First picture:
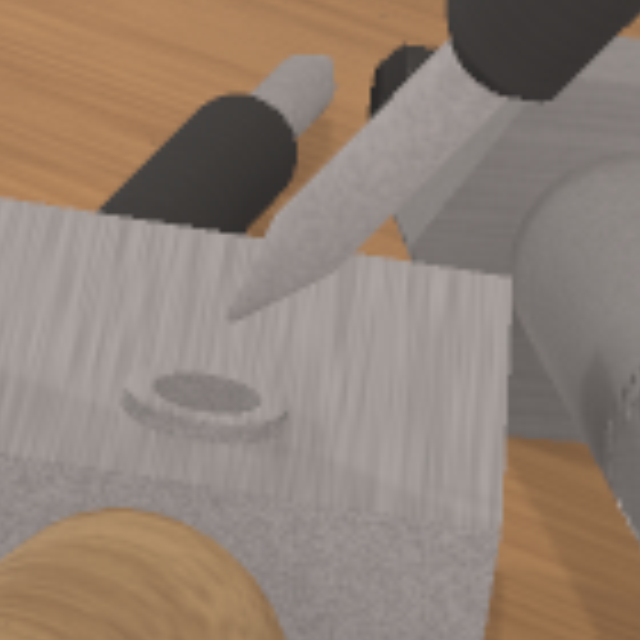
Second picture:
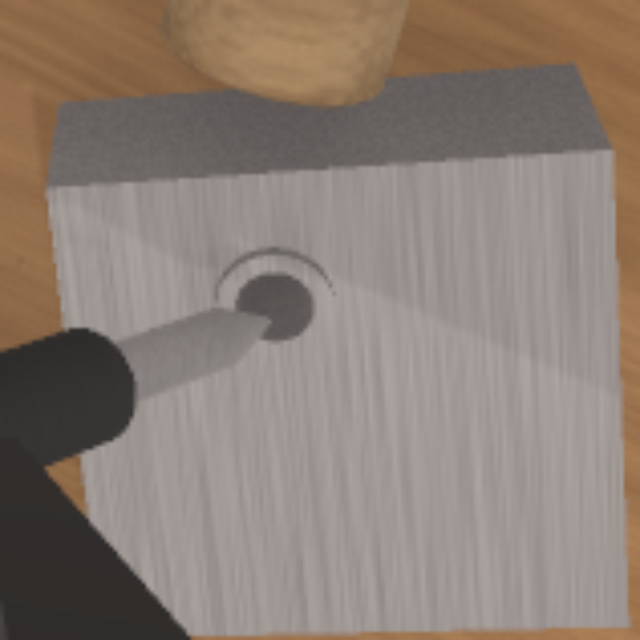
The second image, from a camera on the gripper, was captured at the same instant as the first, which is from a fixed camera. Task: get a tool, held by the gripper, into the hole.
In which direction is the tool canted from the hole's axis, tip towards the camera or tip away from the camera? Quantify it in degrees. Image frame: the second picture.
away, 17 deg
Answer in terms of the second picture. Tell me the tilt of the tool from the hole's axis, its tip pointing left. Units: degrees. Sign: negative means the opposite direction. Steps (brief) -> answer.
Tip at (266, 321)
30 mm back along its center line: (95, 382)
If it were straight, that would be at (277, 486)
The difference has a component of 175.3 px left
At about 11.55 px/mm, that's 175.3 / 11.55 = 15.2 mm
Its back end leans asin(15.2 / 30) = 30° that way, so its tip points right
Answer: -30
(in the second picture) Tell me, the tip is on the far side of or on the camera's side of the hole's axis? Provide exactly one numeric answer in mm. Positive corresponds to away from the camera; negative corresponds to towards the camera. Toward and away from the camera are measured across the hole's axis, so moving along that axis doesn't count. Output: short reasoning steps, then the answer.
The second picture: tip at (266, 321), hole at (274, 307)
The first picture: tip at (230, 318), hole at (207, 393)
Let g be the gap along the axis, d the offset away from the second picture's camera, and s the offset to the right in the second picture
s ≈ -0.9 mm
In the second picture it looks 1.3 mm out along the axis: 0.47 g + 0.88 d = 1.3
In the first picture it looks 5.5 mm out along the axis: 0.94 g + 0.34 d + 0.01 s = 5.5
Solving: g = 6.6 mm, d = -2.0 mm
Answer: -2.0
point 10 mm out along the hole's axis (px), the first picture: (227, 262)
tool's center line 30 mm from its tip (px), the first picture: (491, 56)
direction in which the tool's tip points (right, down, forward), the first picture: [-0.62, 0.64, 0.45]
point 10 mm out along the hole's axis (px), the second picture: (278, 355)
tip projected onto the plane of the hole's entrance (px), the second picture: (264, 290)
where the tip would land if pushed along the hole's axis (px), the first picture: (217, 404)
